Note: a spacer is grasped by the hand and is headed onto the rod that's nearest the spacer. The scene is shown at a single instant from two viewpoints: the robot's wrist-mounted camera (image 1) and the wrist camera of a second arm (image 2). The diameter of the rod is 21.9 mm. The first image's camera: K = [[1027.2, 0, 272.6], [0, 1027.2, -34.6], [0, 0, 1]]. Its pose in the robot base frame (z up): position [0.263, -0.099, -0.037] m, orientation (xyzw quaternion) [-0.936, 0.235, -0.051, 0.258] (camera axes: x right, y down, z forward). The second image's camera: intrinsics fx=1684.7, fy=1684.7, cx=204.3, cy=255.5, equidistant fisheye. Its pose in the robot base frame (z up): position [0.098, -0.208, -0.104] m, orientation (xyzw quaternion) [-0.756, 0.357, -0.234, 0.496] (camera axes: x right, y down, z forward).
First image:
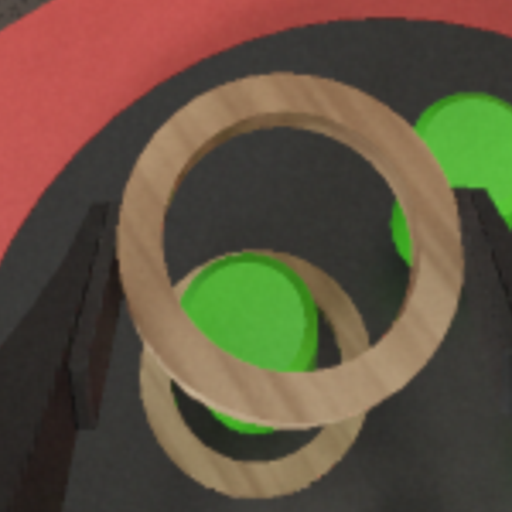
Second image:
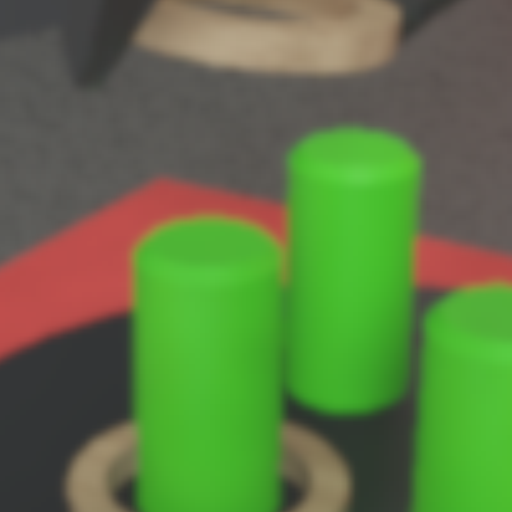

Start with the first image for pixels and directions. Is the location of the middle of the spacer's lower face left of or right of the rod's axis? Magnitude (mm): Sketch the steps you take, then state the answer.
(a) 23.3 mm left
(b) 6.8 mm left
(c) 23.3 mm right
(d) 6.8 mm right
Leading end at x=288, y=245, rod at x=245, y=322
Gap along the axis ≈ 29.8 mm
Pushed straight on, it lands at x=290, y=298
Its miss has a component of 44.7 px right
Scale that way ≈ 6.57 px/mm
Offset = 44.7 / 6.57 = 6.8 mm
Answer: d
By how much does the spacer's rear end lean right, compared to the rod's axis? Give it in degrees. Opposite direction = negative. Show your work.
Leading end at x=288, y=245
10 mm back along its center line: x=297, y=224
If it were straight, that would be at x=286, y=222
The difference has a component of 10.9 px right
At about 8.38 px/mm, that's 10.9 / 8.38 = 1.3 mm
Its rear end leans asin(1.3 / 10) = 7° that way, so its leading end points left
Answer: +7
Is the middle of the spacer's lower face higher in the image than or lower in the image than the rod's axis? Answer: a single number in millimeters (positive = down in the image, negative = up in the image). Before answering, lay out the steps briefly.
Leading end at x=288, y=245, rod at x=245, y=322
Gap along the axis ≈ 29.8 mm
Pushed straight on, it lands at x=290, y=298
Its miss has a component of 23.0 px up in the image
Scale that way ≈ 6.79 px/mm
Offset = 23.0 / 6.79 = 3.4 mm
Answer: -3.4
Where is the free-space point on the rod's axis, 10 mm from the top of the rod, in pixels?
x=242, y=307
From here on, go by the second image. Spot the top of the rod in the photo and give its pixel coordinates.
x=208, y=241
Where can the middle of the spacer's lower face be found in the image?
x=244, y=30
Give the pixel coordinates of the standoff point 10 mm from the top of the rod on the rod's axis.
x=208, y=176
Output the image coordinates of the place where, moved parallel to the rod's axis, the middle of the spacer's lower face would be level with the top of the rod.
x=242, y=226
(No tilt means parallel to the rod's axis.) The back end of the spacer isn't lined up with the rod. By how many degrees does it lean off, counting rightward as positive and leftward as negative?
+7°
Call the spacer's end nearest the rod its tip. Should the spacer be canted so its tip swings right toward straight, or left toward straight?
Right
